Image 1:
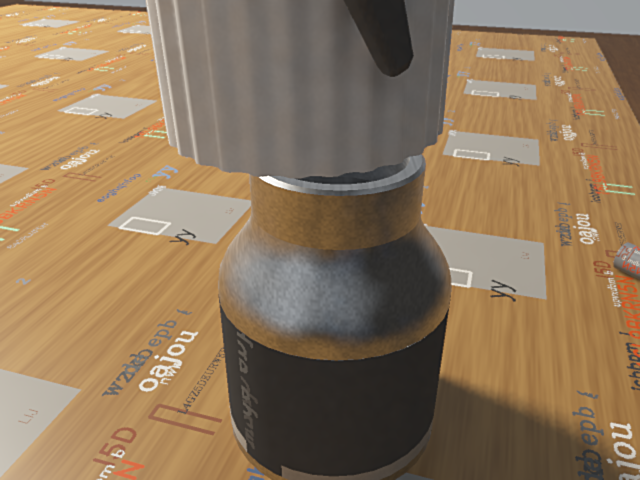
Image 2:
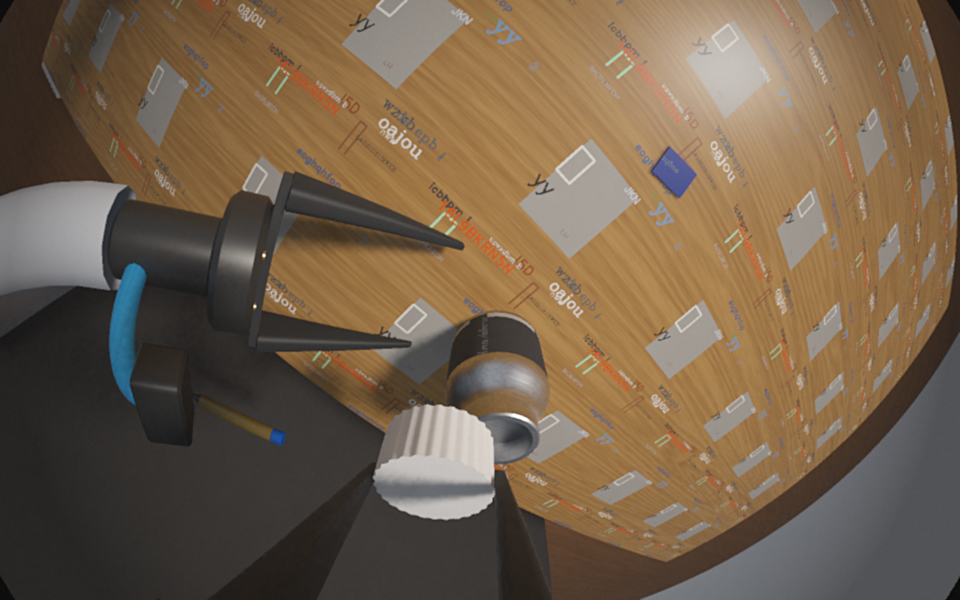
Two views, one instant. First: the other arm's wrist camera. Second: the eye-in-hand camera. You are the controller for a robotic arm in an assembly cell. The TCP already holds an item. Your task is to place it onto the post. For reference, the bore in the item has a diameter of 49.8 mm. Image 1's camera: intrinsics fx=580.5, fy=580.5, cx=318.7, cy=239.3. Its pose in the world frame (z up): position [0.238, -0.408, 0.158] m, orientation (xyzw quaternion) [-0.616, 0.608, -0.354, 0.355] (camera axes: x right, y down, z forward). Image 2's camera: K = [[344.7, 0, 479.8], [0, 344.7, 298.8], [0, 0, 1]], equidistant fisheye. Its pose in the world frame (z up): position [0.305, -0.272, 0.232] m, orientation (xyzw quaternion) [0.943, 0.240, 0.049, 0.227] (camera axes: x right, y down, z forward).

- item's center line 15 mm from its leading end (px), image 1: (302, 45)
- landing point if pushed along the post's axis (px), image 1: (306, 221)
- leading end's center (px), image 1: (305, 122)
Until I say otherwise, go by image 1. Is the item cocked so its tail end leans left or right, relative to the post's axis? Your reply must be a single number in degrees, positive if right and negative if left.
-1.4
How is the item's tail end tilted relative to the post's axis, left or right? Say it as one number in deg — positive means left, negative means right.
+1.4
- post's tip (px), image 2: (499, 442)
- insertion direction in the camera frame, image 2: [0.02, -0.45, 0.89]
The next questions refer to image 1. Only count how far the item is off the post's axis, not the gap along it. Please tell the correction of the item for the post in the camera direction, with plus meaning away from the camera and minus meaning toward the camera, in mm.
+40 mm
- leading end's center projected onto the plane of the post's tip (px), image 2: (443, 412)
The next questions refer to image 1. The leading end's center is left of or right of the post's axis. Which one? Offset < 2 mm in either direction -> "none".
left
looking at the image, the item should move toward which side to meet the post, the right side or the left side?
the right side
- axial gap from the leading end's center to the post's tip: 22 mm
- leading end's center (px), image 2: (439, 443)
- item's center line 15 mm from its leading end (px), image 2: (436, 466)
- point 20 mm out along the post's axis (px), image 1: (338, 82)
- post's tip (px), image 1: (336, 154)
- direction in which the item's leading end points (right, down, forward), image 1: [0.02, 0.86, 0.50]
